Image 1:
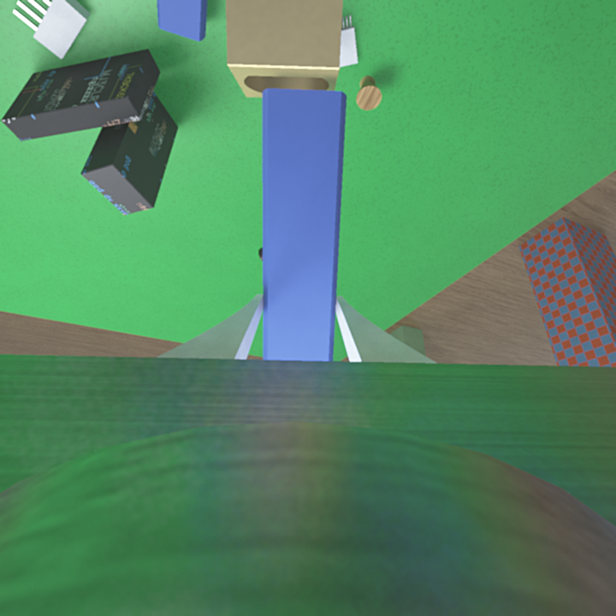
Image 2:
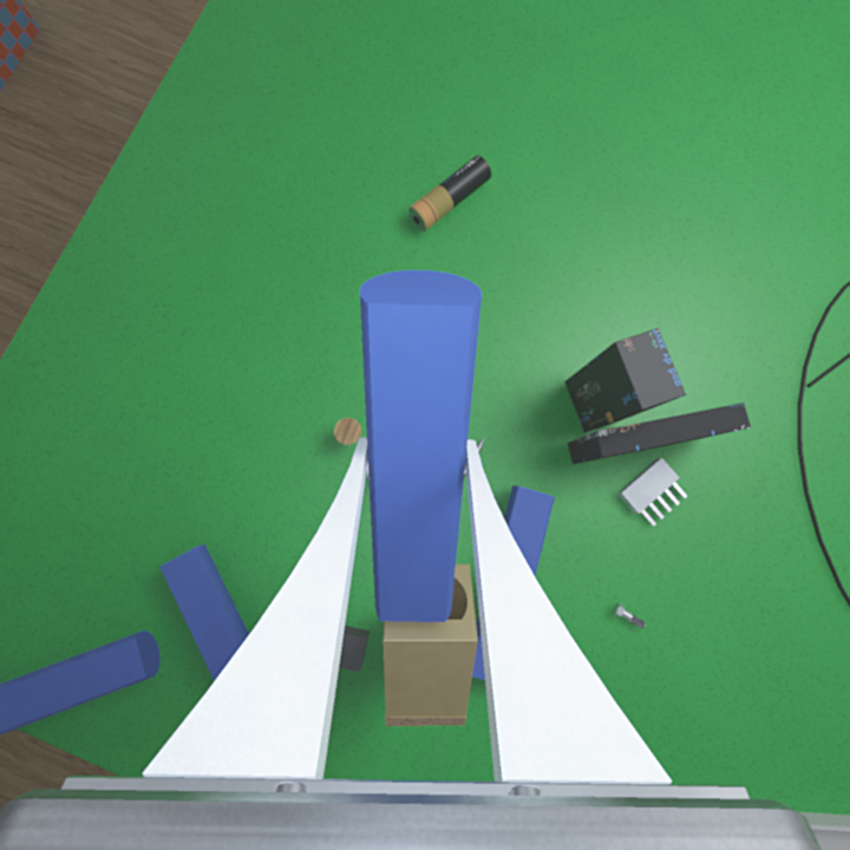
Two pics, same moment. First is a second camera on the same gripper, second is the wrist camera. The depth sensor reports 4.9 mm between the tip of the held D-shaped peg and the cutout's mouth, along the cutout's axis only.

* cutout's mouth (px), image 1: [286, 84]
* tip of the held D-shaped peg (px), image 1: [304, 96]
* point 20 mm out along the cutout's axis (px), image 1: [286, 143]
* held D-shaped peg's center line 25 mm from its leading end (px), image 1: [302, 169]
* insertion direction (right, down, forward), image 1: [0.03, -0.96, -0.27]
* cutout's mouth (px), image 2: [429, 599]
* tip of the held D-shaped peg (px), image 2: [413, 602]
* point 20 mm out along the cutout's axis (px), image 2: [431, 568]
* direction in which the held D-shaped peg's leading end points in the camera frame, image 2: [-0.03, 0.81, 0.59]
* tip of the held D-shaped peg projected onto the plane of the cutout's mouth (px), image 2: [413, 609]
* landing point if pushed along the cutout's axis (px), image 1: [304, 81]
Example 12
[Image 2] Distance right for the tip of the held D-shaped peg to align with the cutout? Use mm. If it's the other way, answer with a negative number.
+6.6
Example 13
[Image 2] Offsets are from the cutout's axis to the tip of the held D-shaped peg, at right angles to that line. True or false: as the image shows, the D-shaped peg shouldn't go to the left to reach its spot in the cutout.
True
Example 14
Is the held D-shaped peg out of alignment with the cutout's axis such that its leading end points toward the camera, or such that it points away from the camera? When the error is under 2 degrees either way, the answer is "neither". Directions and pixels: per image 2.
neither
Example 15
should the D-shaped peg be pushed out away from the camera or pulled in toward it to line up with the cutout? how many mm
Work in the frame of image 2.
pushed out away from the camera, 4.9 mm
